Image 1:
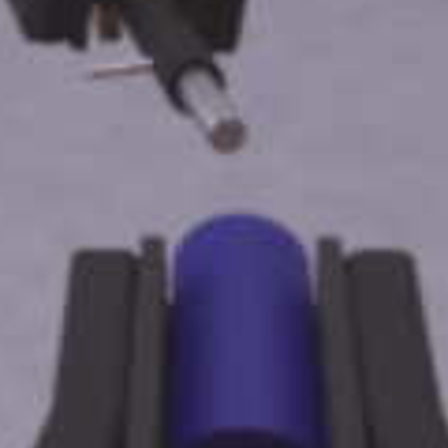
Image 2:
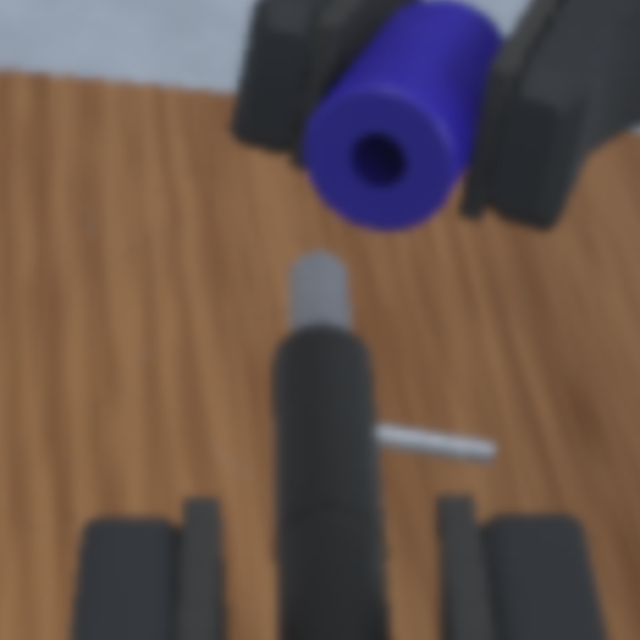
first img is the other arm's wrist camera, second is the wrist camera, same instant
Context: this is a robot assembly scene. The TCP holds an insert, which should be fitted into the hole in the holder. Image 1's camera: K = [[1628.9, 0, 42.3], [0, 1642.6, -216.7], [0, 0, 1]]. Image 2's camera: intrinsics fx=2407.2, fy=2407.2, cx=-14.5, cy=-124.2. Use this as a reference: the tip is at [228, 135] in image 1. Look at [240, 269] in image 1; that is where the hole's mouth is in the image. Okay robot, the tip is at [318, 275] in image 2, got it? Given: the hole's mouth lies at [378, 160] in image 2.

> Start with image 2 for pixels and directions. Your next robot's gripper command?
Swing the insert's tail end 16° left and 8° up in the image, pivoting on its tip. Move the insert 0.7 mm left and 0.7 mm up in the image. Then slide it straight in.
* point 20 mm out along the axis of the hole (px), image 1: [237, 132]
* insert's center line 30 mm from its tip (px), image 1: [147, 13]
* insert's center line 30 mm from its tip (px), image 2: [331, 567]
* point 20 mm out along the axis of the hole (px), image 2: [309, 261]
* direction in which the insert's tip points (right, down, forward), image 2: [0.11, -0.36, 0.93]
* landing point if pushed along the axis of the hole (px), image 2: [387, 171]
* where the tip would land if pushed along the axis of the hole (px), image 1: [230, 275]
